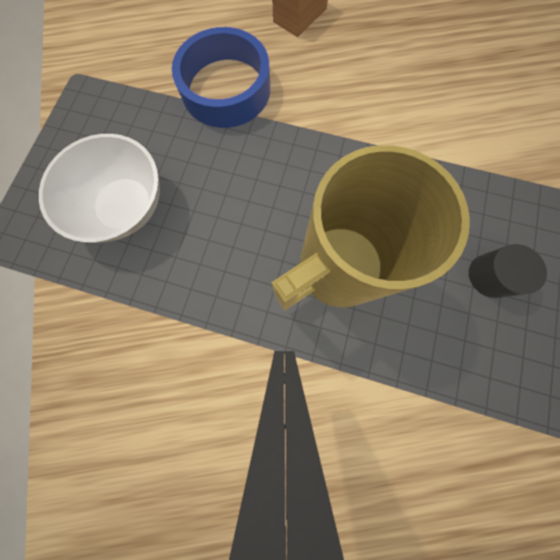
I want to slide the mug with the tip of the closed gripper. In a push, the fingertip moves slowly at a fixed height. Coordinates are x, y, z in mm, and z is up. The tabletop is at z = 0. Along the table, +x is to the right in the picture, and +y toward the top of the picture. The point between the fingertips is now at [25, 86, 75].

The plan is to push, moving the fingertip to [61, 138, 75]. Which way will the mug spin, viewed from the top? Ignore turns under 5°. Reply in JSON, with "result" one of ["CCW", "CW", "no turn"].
{"result": "no turn"}

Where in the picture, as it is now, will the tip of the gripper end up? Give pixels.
[347, 261]

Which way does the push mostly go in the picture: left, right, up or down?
up

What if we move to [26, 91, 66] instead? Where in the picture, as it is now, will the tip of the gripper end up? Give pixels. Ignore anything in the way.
[286, 346]

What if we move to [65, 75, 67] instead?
[357, 376]

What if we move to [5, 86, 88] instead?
[241, 360]

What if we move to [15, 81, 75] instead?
[265, 367]

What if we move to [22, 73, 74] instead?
[278, 382]

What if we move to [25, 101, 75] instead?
[284, 327]

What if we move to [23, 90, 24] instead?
[280, 343]
